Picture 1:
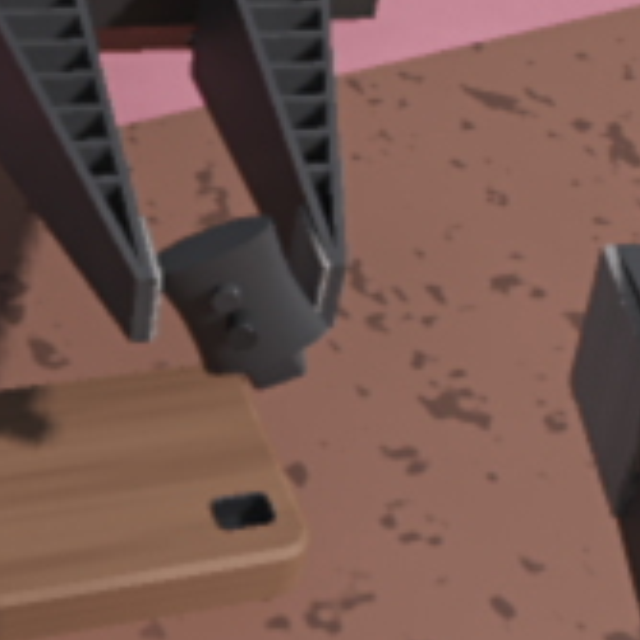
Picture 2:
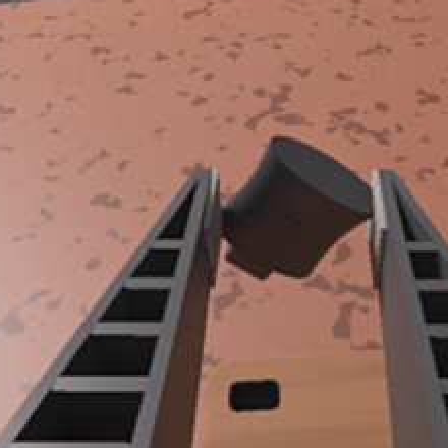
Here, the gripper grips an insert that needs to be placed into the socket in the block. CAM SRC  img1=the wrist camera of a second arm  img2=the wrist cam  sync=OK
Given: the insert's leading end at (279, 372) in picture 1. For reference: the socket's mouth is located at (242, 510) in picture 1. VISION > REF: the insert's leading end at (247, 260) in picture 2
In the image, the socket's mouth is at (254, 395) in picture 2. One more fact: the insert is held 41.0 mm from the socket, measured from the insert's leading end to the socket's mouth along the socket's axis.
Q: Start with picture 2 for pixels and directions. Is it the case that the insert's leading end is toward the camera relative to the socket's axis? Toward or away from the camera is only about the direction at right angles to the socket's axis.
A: No
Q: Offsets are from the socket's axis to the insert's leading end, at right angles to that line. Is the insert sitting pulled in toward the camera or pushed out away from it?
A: Pushed out away from the camera, 4 mm.
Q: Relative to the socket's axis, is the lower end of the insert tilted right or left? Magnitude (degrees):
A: Left, 29 degrees
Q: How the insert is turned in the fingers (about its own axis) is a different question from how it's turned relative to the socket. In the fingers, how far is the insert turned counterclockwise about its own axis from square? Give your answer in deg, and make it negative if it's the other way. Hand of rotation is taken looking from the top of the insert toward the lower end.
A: -15
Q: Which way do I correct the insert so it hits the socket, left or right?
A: left
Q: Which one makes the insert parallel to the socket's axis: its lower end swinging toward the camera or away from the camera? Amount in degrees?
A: Toward, 15 degrees
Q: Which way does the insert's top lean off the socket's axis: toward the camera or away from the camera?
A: Toward
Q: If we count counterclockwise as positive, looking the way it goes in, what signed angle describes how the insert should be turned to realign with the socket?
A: 16°
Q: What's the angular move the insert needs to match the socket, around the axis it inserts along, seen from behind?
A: 16 degrees counterclockwise
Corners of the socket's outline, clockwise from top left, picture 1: (208, 500), (263, 491), (276, 521), (220, 530)
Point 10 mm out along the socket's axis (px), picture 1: (249, 476)
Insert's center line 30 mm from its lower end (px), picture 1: (205, 245)
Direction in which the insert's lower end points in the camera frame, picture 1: [0.44, 0.72, 0.54]
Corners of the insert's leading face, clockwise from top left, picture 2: (231, 238), (271, 260), (263, 282), (222, 259)
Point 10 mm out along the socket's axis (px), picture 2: (252, 369)
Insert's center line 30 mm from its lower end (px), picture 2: (328, 175)
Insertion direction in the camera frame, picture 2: [0.00, 0.77, 0.64]
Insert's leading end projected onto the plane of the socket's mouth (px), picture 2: (256, 381)
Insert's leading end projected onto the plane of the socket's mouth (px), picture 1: (245, 526)
